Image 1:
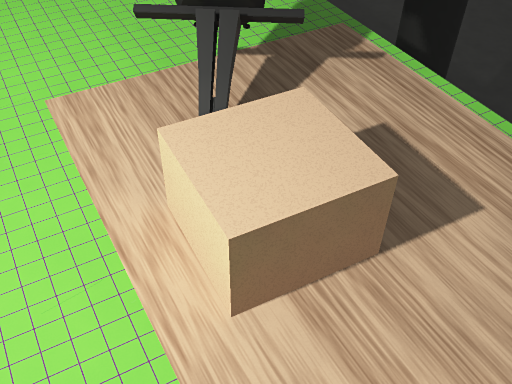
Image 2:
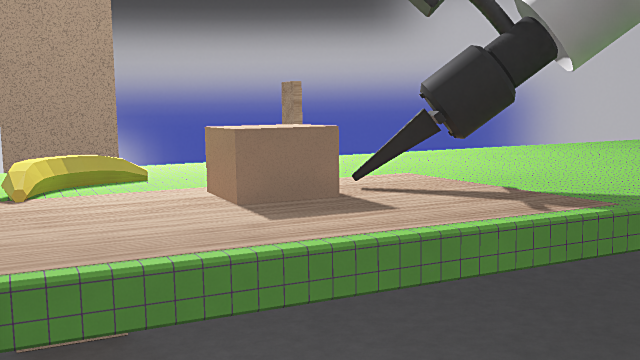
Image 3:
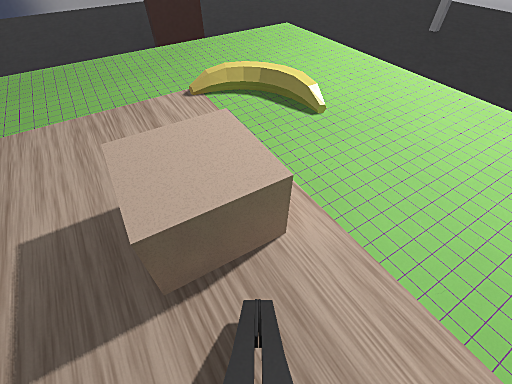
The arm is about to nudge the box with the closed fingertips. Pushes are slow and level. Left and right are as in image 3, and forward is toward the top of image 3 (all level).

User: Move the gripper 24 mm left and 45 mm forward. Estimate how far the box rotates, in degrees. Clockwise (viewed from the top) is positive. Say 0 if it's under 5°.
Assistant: 0

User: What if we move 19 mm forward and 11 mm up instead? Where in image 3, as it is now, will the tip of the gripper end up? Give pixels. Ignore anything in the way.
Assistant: (257, 261)
